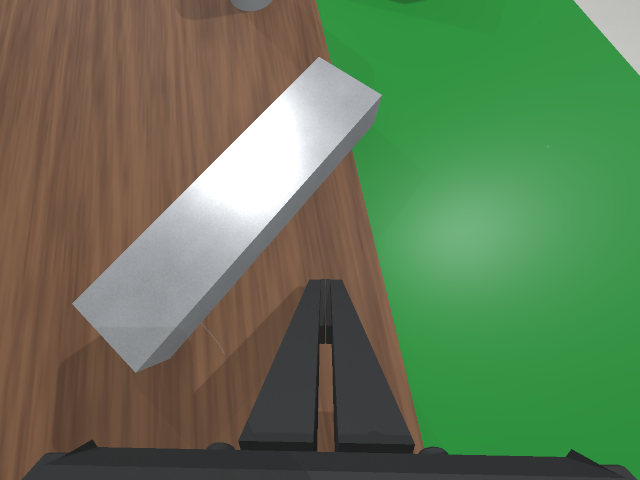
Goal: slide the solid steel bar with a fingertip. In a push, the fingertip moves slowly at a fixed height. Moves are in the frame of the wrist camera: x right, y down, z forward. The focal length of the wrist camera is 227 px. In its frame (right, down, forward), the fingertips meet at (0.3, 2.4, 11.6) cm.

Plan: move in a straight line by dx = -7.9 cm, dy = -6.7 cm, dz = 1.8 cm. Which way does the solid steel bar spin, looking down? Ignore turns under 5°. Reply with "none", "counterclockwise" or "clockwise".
clockwise
